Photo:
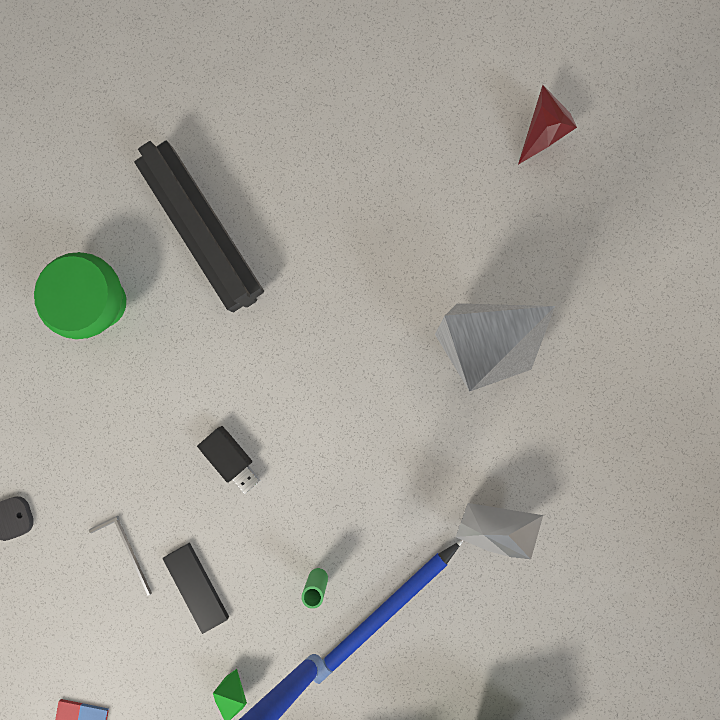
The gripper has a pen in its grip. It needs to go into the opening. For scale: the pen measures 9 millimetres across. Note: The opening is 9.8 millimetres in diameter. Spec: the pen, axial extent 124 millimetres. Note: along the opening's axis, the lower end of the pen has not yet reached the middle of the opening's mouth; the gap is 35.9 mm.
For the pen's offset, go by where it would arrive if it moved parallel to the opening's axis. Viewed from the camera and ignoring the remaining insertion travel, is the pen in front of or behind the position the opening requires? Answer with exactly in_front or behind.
behind
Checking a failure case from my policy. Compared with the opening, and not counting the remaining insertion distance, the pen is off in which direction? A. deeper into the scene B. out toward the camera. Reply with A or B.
A
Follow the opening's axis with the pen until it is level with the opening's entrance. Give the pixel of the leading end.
(323, 625)
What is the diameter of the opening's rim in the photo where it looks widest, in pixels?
17 px
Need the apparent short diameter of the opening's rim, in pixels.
17 px
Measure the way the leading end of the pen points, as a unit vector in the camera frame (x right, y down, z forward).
[0.16, 0.34, 0.93]
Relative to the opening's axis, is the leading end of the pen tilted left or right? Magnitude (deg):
right, 11.4°
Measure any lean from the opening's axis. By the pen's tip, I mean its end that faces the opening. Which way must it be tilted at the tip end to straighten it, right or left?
left
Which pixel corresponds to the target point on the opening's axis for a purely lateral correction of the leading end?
(301, 631)
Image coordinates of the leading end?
(314, 664)
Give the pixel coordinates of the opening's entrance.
(312, 597)
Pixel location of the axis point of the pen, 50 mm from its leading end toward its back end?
(282, 696)
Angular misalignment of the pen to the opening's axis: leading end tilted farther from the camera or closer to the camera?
farther
